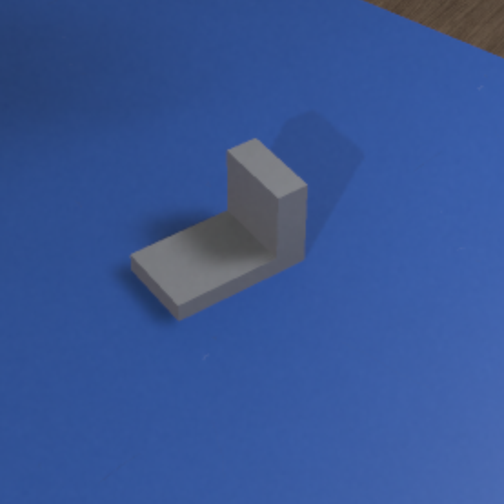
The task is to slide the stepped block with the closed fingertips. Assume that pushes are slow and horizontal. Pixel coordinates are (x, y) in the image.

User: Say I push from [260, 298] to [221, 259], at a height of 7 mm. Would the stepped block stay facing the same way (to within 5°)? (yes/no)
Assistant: no
